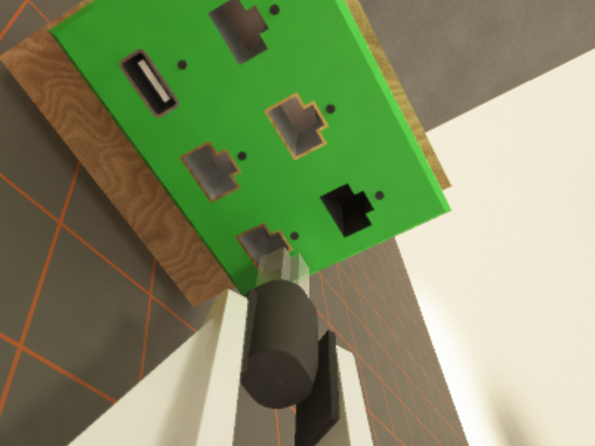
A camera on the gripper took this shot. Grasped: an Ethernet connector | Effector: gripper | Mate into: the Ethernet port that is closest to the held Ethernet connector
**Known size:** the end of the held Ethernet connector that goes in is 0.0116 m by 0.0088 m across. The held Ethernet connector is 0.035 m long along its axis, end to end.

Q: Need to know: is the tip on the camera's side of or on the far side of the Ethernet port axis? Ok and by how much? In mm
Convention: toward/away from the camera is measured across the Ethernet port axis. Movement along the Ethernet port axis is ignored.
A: 4.6 mm to the far side

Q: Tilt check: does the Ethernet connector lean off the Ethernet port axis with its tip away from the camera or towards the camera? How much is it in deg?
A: 0°

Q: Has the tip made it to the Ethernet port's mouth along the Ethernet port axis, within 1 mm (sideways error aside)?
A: yes

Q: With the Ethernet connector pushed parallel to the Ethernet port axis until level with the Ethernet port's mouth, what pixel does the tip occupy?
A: (284, 269)

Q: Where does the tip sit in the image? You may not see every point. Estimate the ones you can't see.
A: (284, 269)

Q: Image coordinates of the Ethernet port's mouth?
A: (263, 250)

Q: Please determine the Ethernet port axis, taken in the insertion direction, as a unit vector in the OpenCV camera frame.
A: [0.04, -0.40, 0.91]

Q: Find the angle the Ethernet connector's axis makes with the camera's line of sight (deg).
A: 34

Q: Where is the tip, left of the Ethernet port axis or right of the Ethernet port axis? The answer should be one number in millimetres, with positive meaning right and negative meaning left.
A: 5.5

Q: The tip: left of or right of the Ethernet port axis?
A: right

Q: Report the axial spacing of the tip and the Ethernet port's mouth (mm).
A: 0.2

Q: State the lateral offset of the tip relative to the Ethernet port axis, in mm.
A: 7.2
